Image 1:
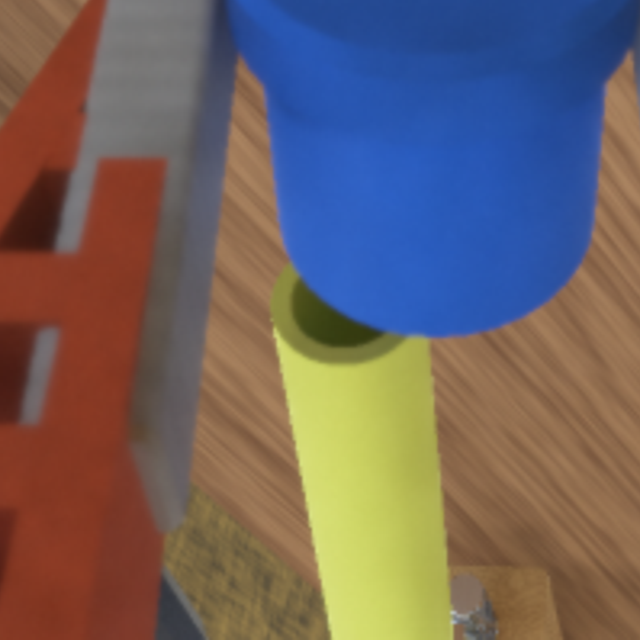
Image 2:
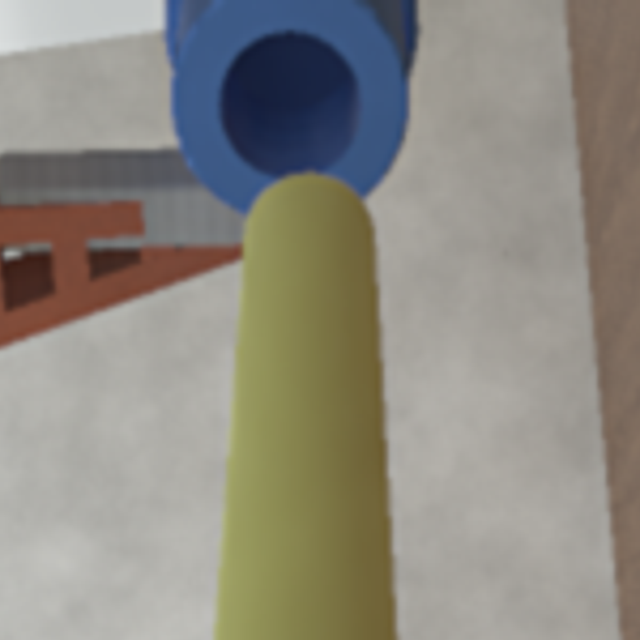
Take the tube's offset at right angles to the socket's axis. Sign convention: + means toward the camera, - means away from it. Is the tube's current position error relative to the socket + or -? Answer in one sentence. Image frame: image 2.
The error is -.
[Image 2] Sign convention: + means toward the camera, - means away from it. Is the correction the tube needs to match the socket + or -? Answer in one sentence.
The correction is +.
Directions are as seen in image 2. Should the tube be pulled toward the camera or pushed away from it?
pulled
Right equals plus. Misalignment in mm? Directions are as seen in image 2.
1.7 mm
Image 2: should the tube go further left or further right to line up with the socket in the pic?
further left
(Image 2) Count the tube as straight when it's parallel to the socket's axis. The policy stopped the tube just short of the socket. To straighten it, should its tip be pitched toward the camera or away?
Its tip should be pitched toward the camera.
